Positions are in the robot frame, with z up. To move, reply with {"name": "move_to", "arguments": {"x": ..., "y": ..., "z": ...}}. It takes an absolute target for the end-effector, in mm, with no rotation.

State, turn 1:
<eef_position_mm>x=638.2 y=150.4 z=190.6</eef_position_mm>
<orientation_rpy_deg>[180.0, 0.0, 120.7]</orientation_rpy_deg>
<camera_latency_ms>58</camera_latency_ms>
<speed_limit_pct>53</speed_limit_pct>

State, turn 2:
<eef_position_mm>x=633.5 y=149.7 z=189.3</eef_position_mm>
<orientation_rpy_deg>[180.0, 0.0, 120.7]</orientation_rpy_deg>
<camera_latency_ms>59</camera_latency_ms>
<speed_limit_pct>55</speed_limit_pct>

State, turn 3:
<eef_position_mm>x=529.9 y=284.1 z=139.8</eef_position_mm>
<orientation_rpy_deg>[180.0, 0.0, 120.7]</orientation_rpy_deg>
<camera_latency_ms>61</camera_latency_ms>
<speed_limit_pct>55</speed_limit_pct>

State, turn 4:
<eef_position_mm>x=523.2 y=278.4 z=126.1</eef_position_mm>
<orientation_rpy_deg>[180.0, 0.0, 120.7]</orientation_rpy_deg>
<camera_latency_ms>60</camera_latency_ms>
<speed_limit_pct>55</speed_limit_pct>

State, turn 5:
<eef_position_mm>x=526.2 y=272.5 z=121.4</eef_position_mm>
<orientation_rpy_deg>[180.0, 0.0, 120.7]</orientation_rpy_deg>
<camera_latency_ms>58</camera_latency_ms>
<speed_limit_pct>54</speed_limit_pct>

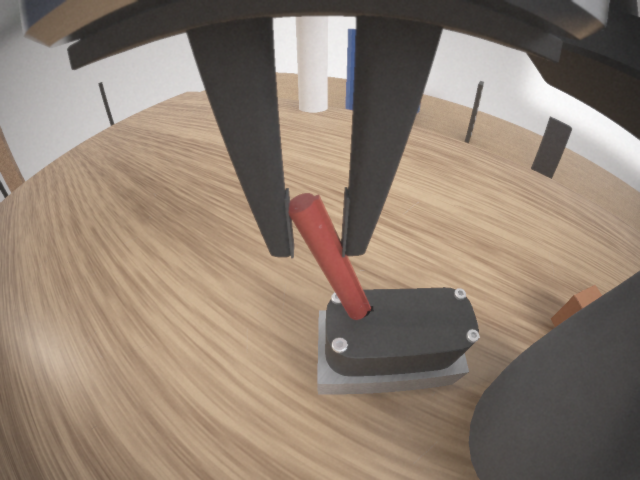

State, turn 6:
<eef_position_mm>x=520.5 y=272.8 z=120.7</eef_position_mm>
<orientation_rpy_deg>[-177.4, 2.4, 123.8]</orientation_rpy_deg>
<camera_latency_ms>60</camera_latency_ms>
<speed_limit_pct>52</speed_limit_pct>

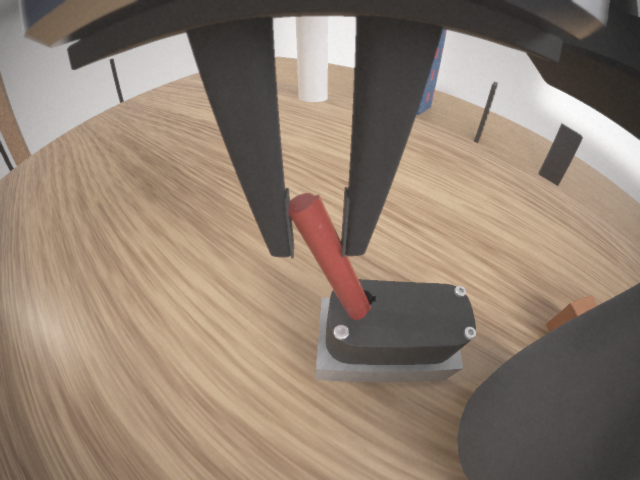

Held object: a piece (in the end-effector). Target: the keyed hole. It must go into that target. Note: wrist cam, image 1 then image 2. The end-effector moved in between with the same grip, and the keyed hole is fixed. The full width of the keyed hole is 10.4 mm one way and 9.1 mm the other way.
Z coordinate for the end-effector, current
120.7
